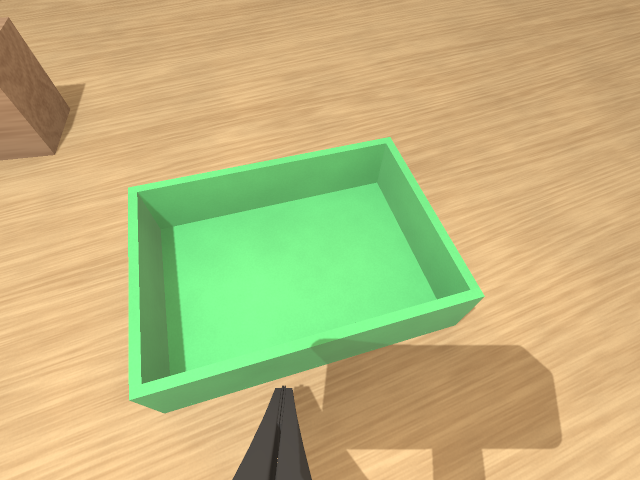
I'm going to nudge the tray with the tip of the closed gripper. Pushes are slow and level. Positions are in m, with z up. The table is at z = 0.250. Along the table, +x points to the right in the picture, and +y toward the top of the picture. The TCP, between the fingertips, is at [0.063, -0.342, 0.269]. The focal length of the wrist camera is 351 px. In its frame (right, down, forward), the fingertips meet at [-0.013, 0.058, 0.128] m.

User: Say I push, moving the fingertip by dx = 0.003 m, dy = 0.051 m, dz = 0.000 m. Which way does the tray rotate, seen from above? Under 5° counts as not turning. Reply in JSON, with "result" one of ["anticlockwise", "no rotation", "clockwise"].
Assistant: {"result": "no rotation"}

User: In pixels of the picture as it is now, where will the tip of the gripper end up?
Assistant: [296, 274]

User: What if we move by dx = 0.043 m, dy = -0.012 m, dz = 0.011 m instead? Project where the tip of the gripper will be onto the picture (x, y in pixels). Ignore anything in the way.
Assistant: [413, 436]

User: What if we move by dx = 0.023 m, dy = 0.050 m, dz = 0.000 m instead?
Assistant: [343, 278]
